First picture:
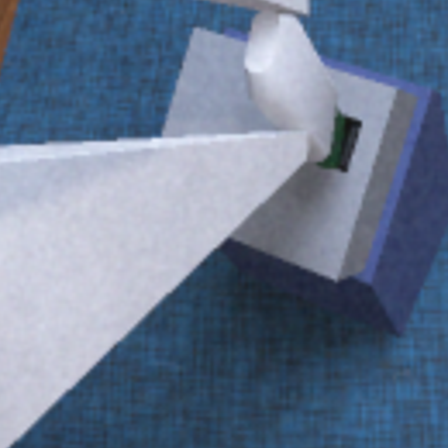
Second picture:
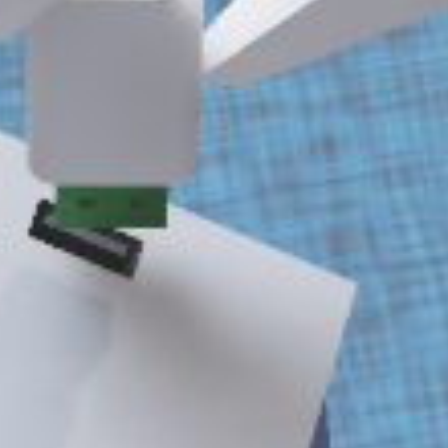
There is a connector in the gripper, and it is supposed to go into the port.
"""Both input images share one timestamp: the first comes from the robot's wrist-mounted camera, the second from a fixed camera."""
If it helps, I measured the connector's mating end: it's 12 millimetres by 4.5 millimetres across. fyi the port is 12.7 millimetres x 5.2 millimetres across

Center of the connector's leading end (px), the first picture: [331, 142]
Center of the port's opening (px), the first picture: [344, 144]
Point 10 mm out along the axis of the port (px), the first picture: [329, 142]
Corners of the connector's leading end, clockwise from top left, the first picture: [325, 117], [345, 118], [338, 169], [318, 168]
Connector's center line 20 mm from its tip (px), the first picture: [307, 107]
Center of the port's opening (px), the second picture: [86, 238]
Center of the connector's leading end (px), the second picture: [111, 211]
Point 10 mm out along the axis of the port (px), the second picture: [116, 203]
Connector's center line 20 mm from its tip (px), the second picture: [112, 119]
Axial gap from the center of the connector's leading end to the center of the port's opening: 8.2 mm
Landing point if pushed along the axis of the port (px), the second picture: [86, 239]
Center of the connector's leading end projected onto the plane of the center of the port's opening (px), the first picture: [344, 144]

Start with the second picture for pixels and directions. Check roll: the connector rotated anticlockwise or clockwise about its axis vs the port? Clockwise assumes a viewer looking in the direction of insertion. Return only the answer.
Anticlockwise

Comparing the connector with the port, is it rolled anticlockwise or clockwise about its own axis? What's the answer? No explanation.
Anticlockwise

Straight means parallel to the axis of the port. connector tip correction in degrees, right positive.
-19

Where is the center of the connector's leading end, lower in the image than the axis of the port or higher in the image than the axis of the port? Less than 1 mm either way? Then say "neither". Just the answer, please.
neither

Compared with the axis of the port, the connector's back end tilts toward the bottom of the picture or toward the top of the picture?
Up

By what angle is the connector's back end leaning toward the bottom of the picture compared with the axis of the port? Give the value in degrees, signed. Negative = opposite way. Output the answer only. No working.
-4
